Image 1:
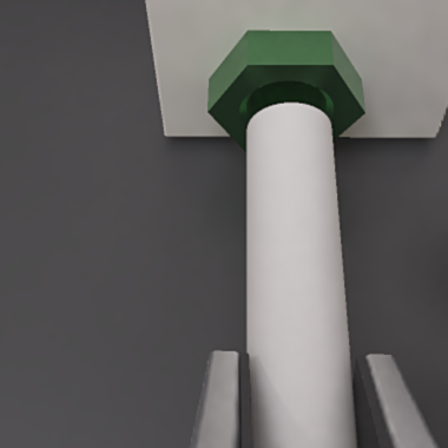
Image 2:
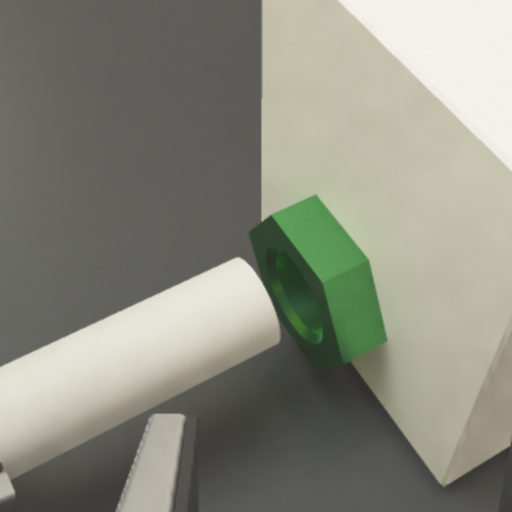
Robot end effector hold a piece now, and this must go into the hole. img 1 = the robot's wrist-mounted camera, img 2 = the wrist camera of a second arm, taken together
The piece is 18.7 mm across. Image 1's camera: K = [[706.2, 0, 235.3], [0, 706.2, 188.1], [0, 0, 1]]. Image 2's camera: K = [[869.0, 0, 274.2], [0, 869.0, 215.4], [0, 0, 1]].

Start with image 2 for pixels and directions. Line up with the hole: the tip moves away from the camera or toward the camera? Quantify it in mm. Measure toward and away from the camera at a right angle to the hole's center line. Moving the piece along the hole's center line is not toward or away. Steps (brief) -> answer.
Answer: Image 2: tip at [255, 301], hole at [293, 294]
Image 1: tip at [289, 130], hole at [286, 112]
Let g be the gap along the axis, d the offset away from image 2's camera, and s the offset downward in image 2
s ≈ -2.2 mm
In image 2 it looks 7.1 mm out along the axis: 0.95 g + 0.31 d = 7.1
In image 1 it looks 0.4 mm across the axis (right is positive): -0.56 d + 0.83 s = 0.4
Solving: g = 8.8 mm, d = -4.0 mm
Answer: 4.0 mm away
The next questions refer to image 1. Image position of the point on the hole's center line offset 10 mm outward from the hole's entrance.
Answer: [287, 146]
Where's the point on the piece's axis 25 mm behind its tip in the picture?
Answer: [293, 227]
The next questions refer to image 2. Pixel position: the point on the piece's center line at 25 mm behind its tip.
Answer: [140, 357]
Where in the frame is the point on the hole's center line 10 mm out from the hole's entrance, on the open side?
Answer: [250, 315]
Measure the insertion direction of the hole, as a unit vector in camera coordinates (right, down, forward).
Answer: [0.86, -0.39, 0.33]
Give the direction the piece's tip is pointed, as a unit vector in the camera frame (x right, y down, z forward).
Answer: [0.86, -0.39, 0.33]
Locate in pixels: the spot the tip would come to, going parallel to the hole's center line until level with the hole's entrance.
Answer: [294, 282]
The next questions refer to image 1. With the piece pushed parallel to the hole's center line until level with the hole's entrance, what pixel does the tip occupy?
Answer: [288, 99]
